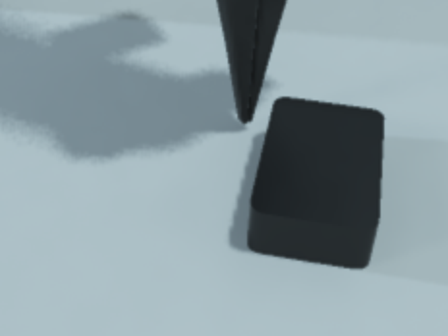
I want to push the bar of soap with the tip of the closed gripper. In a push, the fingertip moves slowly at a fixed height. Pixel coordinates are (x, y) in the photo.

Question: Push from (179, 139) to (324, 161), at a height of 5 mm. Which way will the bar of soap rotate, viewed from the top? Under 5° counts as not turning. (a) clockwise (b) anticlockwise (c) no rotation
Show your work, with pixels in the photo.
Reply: In the photo, it goes mostly right.
The center of mass is at (318, 176). Projected to the push's height, it's at (316, 189).
The push's line passes above the center of mass.
Pushing right, above the center of mass, turns it clockwise.
Answer: a
